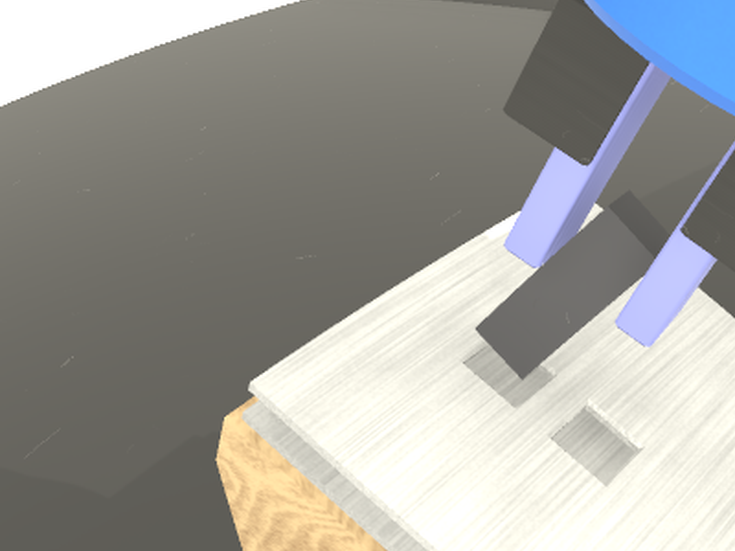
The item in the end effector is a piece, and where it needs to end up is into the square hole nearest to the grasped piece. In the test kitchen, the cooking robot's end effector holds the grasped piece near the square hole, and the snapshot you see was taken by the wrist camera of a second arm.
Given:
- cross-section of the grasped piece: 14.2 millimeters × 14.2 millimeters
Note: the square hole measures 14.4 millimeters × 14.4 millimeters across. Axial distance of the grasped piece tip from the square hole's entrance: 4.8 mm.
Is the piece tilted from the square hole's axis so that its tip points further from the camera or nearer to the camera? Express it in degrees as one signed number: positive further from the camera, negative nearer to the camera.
-11
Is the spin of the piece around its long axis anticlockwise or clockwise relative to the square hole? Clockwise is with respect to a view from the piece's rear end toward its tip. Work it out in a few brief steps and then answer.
Across its tip, its midline runs from (488, 317) to (534, 366)
Matched to the square hole, that would run from (489, 316) to (533, 368)
So it's rolled about 6° anticlockwise
=> Anticlockwise
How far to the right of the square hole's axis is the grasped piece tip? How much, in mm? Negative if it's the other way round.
-2.2
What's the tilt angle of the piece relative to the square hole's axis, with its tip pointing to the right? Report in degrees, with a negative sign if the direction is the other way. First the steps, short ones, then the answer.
Tip at (511, 341)
30 mm back along its center line: (611, 252)
If it were straight, that would be at (567, 240)
The difference has a component of 44.6 px to the right
At about 5.25 px/mm, that's 44.6 / 5.25 = 8.5 mm
Its rear end leans asin(8.5 / 30) = 16° that way, so its tip points to the left
=> -16
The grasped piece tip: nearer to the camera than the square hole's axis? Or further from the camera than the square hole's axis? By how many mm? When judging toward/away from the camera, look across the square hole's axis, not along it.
1.7 mm further
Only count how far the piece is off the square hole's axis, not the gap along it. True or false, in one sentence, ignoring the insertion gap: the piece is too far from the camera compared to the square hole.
True, it is too far from the camera.
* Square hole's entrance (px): (509, 366)
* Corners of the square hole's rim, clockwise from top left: (463, 360), (504, 330), (554, 372), (515, 404)
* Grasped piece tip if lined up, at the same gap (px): (518, 352)
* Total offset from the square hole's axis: 2.8 mm
